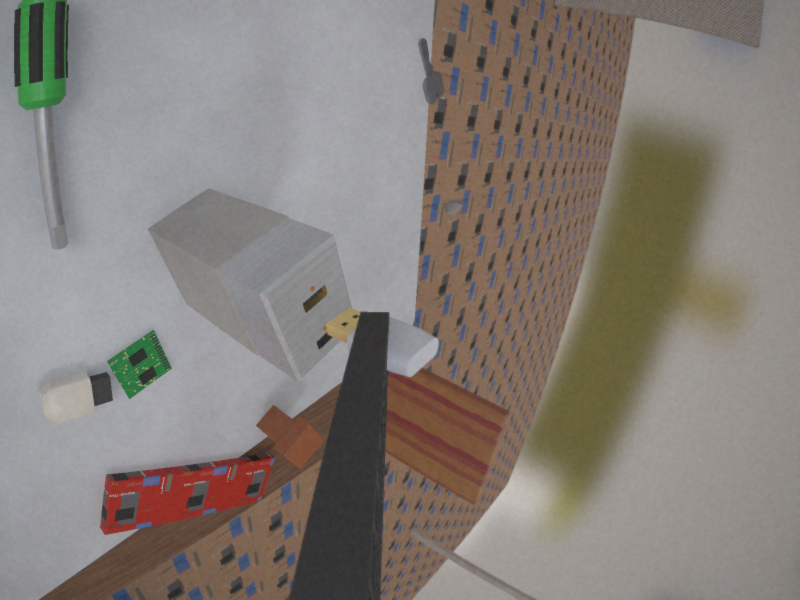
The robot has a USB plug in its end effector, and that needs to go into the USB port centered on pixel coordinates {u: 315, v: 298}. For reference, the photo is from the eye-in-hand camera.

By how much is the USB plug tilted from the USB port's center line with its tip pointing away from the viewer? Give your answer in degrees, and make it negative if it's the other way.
4.5
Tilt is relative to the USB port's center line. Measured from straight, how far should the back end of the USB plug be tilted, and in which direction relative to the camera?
4.5°, away from the camera
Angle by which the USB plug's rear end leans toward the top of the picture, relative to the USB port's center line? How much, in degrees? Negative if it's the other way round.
2.9
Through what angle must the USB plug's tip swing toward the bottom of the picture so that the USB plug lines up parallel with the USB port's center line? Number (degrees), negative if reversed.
-2.9
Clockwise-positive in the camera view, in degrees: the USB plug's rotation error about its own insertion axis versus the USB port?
11.1°
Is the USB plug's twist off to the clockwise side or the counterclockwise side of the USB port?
clockwise
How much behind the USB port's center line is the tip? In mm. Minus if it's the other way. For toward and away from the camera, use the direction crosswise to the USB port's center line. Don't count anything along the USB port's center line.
-11
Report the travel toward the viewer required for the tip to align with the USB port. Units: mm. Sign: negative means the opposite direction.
-11
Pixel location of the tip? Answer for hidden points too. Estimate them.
(338, 320)
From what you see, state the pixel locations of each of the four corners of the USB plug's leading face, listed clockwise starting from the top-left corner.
(325, 323), (350, 307), (351, 318), (327, 334)
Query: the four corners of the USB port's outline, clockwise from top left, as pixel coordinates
(302, 303), (325, 284), (328, 294), (305, 313)
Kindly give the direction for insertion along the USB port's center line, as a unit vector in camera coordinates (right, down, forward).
[-0.79, -0.36, 0.49]
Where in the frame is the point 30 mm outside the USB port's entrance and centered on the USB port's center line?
(374, 328)
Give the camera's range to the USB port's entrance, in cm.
17.7 cm
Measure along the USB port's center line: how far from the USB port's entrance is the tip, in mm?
23 mm
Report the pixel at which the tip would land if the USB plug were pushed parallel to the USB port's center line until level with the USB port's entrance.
(294, 297)
